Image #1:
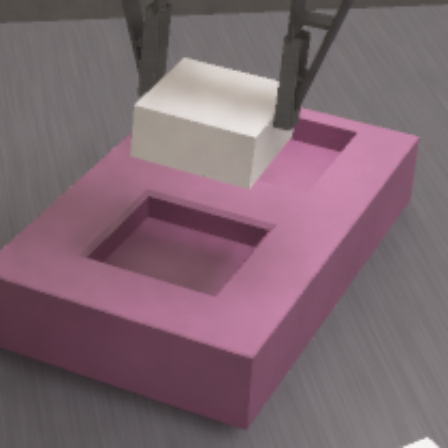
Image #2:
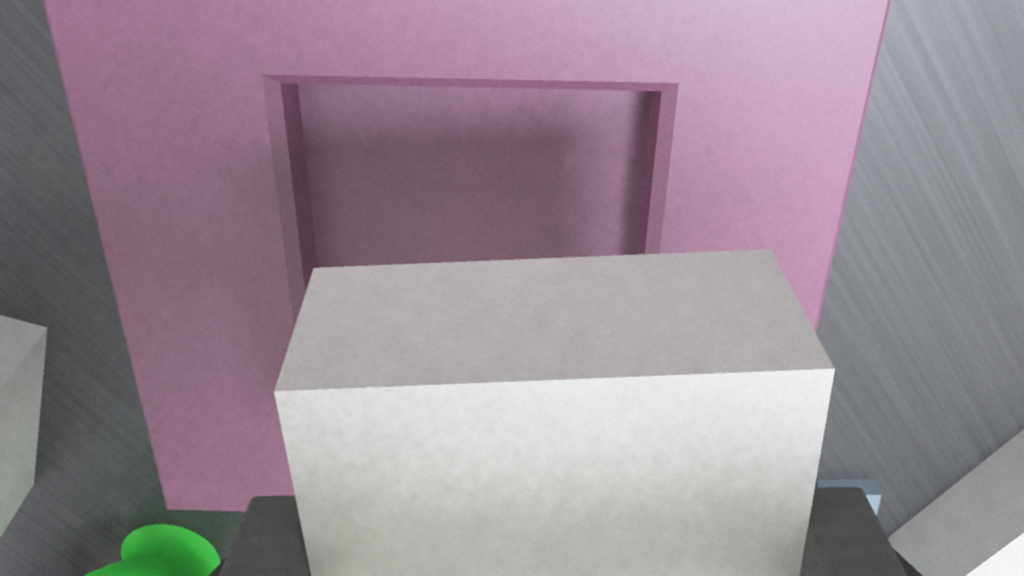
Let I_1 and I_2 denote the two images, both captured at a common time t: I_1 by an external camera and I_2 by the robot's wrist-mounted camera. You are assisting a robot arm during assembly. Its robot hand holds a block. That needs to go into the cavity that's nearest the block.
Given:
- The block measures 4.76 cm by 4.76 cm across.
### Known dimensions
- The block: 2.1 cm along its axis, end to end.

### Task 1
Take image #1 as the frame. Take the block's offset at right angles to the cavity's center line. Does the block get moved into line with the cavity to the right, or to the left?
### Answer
left

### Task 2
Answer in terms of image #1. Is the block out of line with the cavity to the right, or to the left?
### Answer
right

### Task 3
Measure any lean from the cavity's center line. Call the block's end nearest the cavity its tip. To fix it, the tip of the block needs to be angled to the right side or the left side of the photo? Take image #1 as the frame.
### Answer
It needs to be angled to the right side.

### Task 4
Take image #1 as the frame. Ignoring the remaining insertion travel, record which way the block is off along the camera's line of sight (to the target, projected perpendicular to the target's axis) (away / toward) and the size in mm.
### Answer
Toward, 2.4 mm

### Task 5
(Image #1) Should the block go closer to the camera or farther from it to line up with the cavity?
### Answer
Farther

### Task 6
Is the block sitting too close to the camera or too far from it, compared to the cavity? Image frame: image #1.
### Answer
Too close

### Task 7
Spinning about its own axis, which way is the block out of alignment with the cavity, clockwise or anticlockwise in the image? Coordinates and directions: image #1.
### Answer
It's out anticlockwise.

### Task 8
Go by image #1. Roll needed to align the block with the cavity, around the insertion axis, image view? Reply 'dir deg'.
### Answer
cw 3
